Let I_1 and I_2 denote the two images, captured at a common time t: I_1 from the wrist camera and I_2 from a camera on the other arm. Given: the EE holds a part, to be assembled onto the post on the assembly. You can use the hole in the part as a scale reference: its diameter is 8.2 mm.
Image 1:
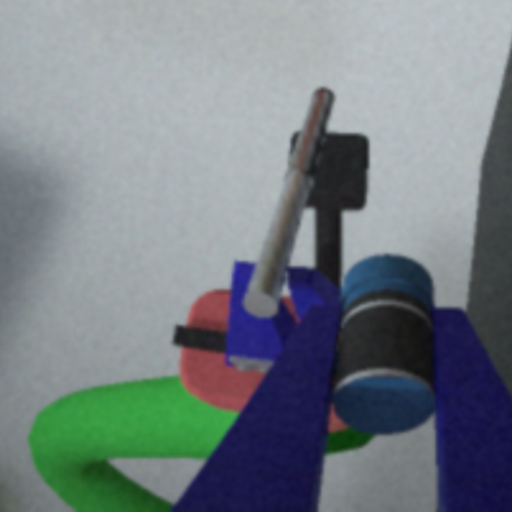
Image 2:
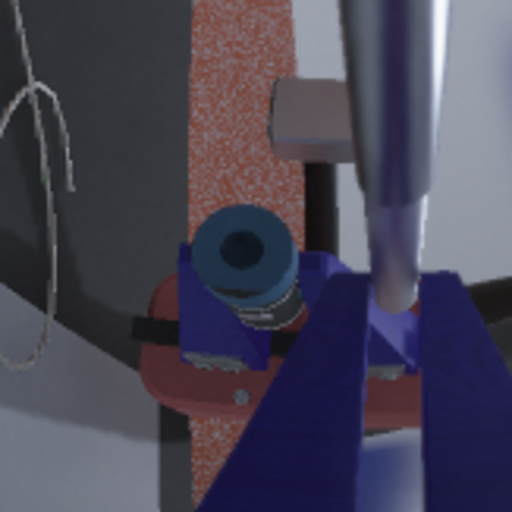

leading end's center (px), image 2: (241, 249)
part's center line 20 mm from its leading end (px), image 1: (385, 350)
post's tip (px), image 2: (394, 293)
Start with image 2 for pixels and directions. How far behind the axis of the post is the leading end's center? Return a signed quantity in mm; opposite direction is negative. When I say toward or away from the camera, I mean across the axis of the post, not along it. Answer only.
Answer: 16.8
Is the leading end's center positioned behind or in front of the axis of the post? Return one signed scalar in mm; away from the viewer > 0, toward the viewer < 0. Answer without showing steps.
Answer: 16.8
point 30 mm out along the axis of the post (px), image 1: (230, 400)
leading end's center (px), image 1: (387, 287)
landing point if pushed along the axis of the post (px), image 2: (241, 249)
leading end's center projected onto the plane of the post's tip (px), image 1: (387, 287)
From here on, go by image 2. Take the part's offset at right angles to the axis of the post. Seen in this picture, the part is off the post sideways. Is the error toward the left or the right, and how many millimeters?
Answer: Toward the left, 23.9 mm
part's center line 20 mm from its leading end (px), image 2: (257, 277)
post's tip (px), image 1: (260, 305)
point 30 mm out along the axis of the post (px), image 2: (394, 325)
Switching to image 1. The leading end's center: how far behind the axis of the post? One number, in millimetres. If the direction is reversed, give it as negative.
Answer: -11.9
